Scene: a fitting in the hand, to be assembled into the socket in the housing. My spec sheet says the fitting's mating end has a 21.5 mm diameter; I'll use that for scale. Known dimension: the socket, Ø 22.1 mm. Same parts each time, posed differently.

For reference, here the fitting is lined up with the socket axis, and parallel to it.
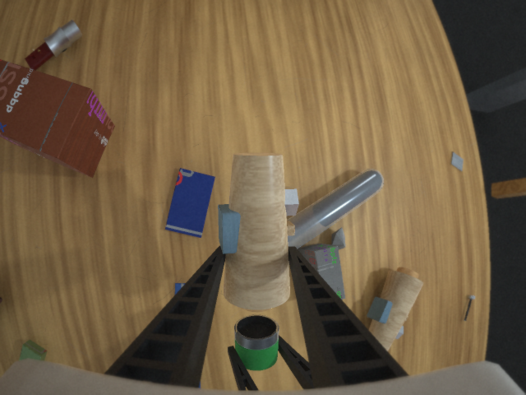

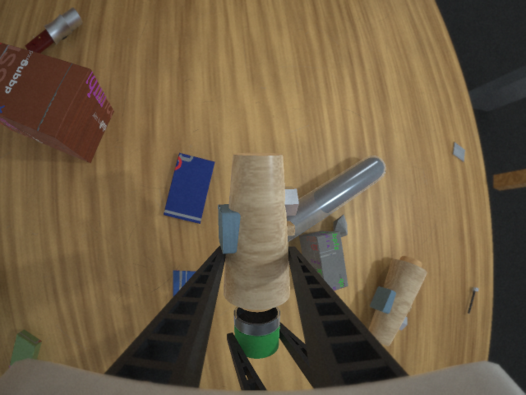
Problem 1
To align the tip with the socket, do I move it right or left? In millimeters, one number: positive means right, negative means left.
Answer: 0.2
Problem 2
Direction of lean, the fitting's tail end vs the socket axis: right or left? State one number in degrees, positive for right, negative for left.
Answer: 0
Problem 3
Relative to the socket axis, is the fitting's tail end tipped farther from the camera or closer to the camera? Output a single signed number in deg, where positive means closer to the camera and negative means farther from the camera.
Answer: 0
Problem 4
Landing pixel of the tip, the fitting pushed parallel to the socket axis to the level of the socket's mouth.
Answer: (256, 309)

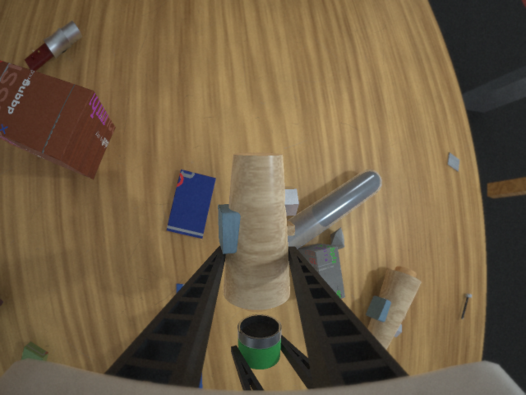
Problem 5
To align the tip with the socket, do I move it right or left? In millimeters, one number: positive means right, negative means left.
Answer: 1.7
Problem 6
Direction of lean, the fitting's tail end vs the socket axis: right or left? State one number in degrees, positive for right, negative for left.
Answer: 0
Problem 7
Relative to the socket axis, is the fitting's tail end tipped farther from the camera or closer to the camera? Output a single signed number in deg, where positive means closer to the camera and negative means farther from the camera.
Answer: 0
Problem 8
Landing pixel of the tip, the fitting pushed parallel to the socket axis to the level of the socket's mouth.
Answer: (256, 328)

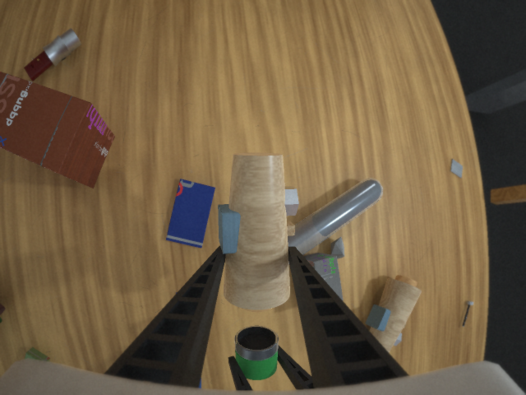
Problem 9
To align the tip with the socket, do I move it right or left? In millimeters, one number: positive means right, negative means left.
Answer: 0.0
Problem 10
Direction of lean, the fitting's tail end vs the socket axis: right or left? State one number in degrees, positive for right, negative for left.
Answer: 0
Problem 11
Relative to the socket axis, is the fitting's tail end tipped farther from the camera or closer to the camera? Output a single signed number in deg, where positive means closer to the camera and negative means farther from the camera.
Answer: 0
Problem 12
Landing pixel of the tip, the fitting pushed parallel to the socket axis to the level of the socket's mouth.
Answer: (256, 337)

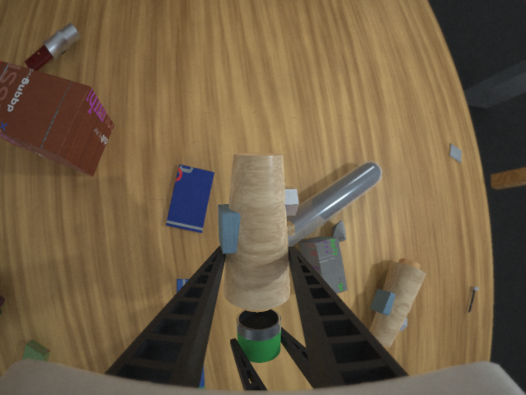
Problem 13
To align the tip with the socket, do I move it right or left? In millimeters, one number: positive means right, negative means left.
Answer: 0.8
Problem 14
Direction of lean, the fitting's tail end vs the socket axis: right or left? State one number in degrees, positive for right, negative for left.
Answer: 2
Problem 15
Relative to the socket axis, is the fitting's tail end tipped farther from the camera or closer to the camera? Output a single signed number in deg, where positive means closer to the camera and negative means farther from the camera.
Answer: 1
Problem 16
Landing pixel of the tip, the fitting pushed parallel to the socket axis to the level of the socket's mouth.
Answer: (257, 319)

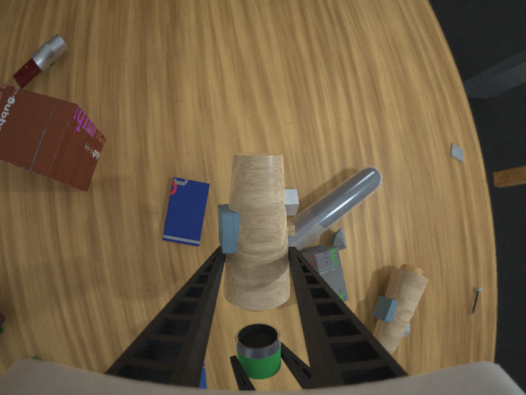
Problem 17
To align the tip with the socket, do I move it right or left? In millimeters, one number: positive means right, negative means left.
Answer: -0.7
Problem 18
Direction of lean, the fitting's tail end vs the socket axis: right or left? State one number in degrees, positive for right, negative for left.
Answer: 3
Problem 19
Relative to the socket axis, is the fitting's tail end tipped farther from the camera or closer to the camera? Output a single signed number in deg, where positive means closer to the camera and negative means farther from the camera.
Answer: 0
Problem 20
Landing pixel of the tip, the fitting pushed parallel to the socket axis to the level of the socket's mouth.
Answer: (258, 330)

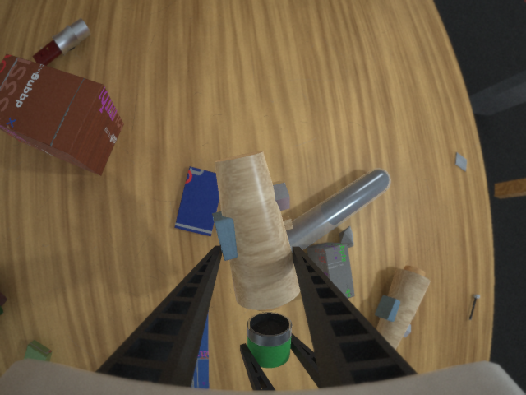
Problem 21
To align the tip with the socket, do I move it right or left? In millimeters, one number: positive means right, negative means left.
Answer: -0.1
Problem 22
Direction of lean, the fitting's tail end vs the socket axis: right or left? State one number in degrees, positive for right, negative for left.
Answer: -12
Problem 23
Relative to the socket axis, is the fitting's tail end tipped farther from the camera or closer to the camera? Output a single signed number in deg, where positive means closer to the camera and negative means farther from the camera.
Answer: 2
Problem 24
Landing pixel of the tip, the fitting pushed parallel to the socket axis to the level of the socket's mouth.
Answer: (269, 323)

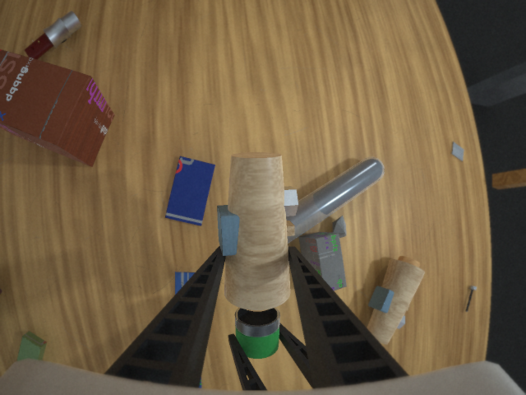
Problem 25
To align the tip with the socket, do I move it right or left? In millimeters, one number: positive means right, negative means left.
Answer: 0.0
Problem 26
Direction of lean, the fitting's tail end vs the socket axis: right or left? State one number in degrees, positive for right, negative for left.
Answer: -1
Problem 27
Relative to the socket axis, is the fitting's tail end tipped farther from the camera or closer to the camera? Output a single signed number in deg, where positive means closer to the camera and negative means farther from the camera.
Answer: 2
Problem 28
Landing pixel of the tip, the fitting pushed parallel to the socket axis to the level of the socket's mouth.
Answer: (257, 313)
